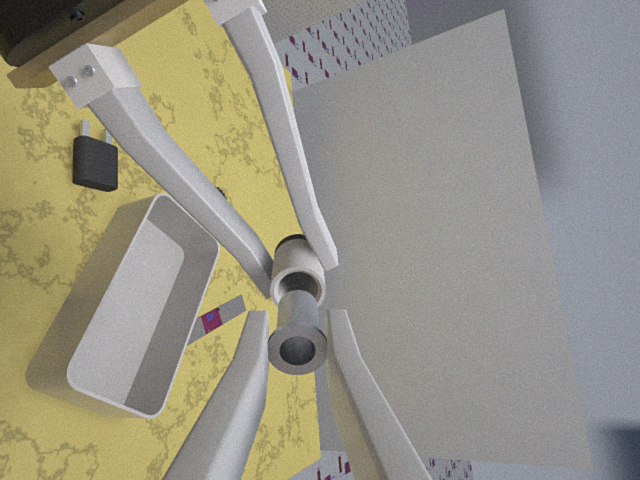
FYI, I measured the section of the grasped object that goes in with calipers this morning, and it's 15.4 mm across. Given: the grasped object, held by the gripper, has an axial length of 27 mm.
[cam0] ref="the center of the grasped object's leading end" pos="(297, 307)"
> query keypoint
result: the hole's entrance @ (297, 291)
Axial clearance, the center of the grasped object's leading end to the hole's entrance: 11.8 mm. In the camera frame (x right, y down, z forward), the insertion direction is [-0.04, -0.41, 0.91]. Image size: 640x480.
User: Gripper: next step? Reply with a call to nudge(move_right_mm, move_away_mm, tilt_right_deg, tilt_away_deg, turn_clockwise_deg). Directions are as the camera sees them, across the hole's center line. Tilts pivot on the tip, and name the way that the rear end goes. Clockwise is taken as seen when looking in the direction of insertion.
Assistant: nudge(0.0, 0.0, 0, 0, 0)
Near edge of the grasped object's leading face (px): (297, 290)
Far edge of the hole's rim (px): (297, 308)
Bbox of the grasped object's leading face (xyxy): [278, 290, 317, 323]
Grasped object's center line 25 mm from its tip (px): (297, 347)
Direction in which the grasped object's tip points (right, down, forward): [-0.04, -0.41, 0.91]
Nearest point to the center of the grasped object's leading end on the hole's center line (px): (297, 307)
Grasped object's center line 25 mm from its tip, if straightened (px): (297, 347)
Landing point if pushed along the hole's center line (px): (297, 291)
